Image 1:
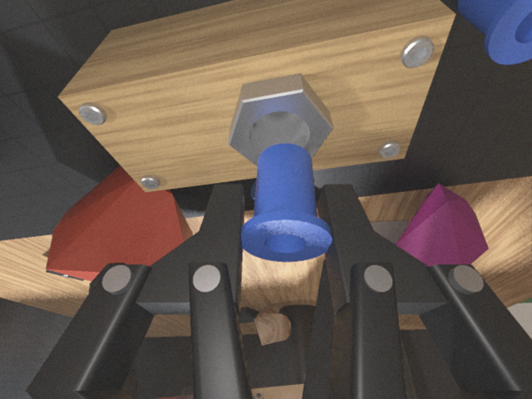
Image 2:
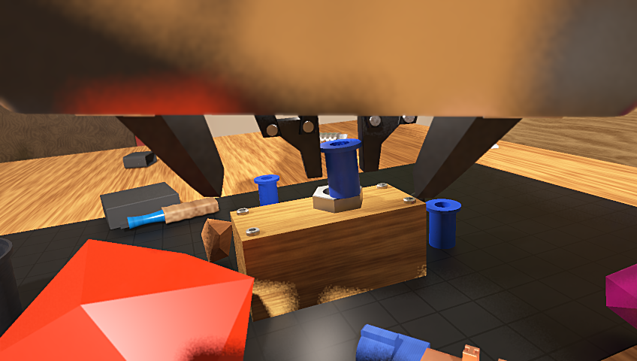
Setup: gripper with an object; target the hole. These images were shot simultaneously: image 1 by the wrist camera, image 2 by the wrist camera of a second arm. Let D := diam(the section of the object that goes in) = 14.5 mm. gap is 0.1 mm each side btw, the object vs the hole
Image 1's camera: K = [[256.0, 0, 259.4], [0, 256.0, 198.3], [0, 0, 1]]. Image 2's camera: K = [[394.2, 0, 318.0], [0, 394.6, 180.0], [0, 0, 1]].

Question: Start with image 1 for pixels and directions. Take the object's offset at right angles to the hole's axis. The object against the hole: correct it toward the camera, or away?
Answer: toward the camera
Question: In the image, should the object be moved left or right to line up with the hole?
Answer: Left
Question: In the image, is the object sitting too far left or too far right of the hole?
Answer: Right
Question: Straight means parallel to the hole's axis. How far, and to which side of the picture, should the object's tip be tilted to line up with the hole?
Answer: 2.9° to the left
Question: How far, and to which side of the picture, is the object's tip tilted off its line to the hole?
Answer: 2.9° to the right
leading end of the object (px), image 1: [284, 163]
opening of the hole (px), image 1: [279, 137]
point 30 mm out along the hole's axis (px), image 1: [286, 252]
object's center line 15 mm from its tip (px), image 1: [284, 210]
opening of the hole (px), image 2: [337, 190]
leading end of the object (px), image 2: [345, 193]
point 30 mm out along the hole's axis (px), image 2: [333, 128]
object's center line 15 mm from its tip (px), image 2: [341, 162]
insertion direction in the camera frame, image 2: [0.07, 0.96, 0.28]
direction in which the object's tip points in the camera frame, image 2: [0.13, 0.95, 0.28]
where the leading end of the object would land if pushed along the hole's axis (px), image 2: [345, 195]
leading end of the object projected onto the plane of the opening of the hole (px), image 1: [284, 161]
